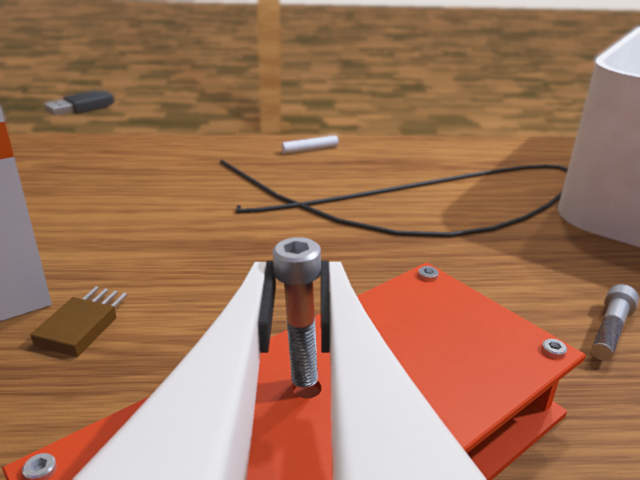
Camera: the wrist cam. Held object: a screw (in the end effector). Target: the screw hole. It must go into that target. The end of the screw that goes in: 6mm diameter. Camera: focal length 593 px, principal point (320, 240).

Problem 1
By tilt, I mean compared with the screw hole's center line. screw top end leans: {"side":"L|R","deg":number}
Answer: {"side":"L","deg":3}
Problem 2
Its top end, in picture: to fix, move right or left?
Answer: right
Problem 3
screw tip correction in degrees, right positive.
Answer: -3
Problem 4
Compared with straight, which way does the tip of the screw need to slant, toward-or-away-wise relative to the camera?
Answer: Away from the camera
